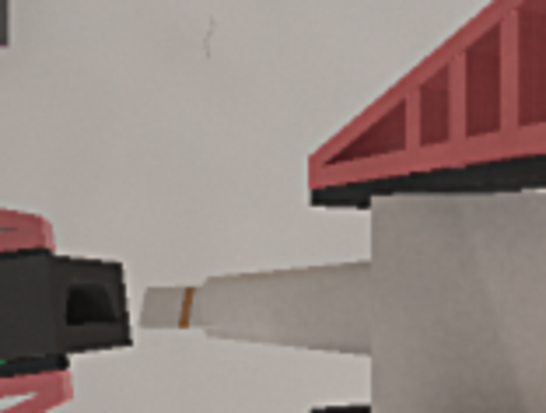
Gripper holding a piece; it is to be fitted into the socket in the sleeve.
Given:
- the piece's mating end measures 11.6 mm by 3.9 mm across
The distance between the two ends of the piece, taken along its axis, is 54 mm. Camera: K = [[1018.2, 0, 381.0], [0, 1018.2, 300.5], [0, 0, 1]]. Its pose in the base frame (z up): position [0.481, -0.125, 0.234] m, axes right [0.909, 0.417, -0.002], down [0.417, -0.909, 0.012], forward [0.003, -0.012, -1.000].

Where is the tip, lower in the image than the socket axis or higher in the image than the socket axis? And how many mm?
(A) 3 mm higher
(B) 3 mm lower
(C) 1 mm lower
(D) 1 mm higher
C

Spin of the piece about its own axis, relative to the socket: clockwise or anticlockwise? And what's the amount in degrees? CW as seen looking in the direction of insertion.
anticlockwise, 2 deg

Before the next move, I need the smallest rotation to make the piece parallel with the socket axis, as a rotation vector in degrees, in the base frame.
[-1, 0, 8]

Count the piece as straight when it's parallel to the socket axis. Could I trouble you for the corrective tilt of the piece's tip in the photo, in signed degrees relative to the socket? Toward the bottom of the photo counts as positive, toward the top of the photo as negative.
+8°

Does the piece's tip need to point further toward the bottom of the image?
Yes

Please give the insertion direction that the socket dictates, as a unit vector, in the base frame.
[-0.83, -0.53, -0.16]

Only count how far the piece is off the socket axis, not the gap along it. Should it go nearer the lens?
No

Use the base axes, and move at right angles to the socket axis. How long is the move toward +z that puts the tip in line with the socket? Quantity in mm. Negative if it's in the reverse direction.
-1
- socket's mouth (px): (92, 303)
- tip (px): (160, 306)
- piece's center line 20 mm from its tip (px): (359, 306)
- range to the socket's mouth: 10.7 cm
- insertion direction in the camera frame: [-0.98, 0.14, 0.17]
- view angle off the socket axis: 65 deg
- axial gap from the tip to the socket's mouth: 8 mm
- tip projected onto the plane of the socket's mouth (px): (88, 316)
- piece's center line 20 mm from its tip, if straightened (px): (357, 277)
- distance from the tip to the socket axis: 2 mm
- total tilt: 8 deg
